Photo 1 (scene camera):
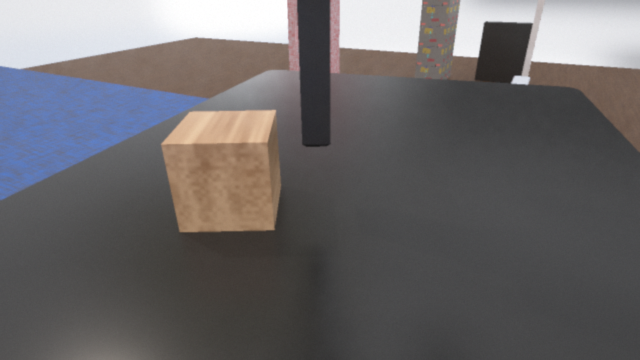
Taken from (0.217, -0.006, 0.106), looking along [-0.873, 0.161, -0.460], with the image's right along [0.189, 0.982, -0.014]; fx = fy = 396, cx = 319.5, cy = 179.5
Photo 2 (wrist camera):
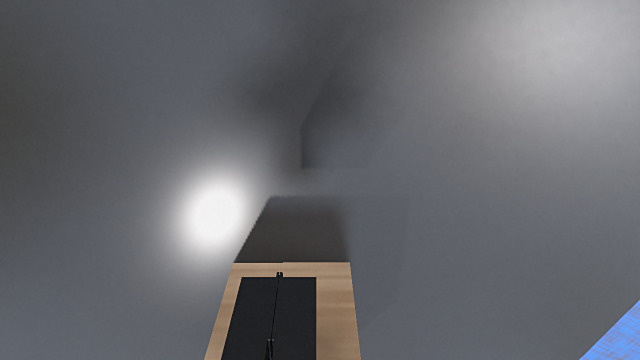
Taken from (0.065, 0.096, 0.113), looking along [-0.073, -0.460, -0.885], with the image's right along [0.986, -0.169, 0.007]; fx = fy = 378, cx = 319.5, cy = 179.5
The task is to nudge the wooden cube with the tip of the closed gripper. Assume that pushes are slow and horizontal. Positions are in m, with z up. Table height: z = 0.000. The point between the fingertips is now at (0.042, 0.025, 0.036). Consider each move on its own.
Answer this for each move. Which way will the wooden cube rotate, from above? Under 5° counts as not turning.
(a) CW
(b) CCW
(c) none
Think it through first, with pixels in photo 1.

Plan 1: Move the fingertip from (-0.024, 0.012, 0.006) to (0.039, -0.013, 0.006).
Center of mass: (230, 168)
Path: (279, 148) to (241, 200)
Looking along the push, its line passes 0.005 m left of the center of mass.
Pushing on the left turns it clockwise.
Answer: a

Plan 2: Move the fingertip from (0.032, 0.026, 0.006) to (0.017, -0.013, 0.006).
Center of mass: (230, 168)
Path: (315, 184) to (241, 179)
Looking along the push, its line passes 0.018 m right of the center of mass.
Pushing on the right turns it counterclockwise.
Answer: b

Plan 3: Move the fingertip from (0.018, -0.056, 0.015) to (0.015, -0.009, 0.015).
Center of mass: (230, 168)
Path: (156, 174) to (247, 163)
Looking along the push, its line passes 0.020 m left of the center of mass.
Pushing on the left turns it clockwise.
Answer: a
